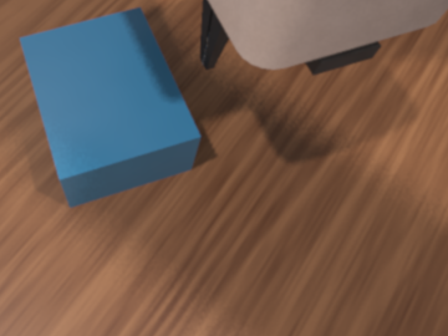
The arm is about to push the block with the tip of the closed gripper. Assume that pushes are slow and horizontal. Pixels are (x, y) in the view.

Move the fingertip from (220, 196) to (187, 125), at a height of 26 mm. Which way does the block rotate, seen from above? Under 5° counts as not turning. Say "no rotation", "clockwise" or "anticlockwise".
anticlockwise
